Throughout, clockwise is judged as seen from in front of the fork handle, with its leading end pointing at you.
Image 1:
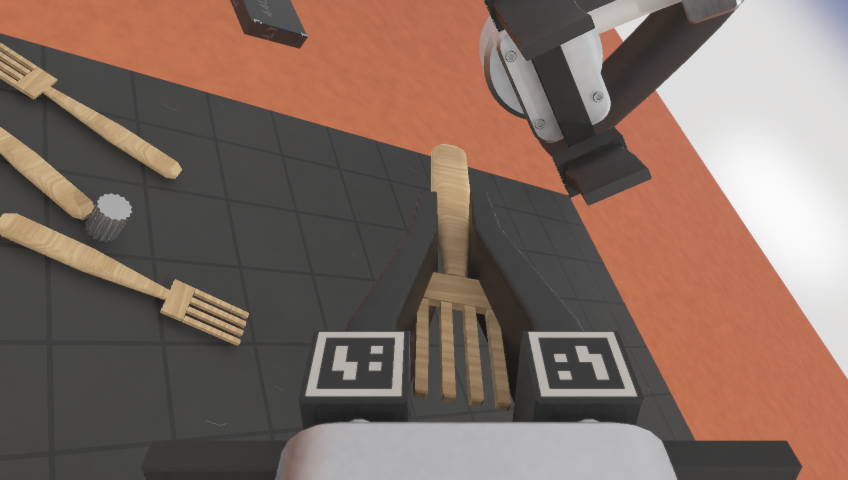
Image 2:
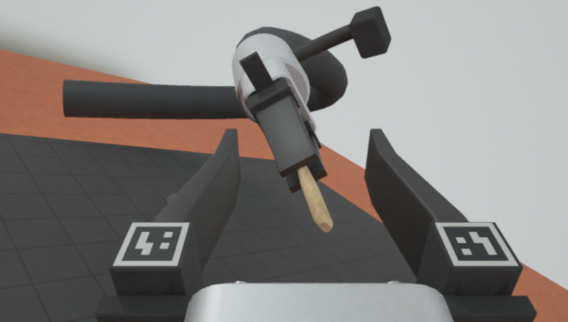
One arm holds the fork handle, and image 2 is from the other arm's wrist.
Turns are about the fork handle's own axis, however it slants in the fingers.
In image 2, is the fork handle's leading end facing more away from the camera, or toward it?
toward

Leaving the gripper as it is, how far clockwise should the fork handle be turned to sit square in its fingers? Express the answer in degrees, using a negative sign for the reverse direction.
12
